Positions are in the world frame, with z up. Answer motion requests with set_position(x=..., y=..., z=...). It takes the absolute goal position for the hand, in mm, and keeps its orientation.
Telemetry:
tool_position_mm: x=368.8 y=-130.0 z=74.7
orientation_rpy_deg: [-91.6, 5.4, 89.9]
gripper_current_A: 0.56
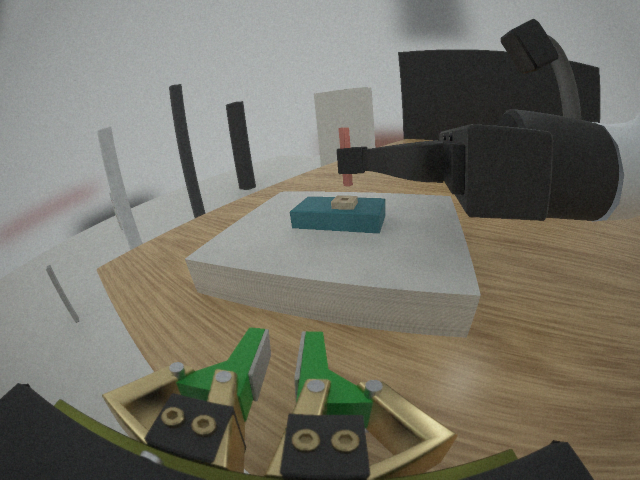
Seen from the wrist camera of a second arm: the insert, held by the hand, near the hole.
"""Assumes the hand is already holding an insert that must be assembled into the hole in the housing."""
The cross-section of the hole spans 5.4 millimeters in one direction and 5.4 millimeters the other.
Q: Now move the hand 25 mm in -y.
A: set_position(x=368.8, y=-155.0, z=74.7)
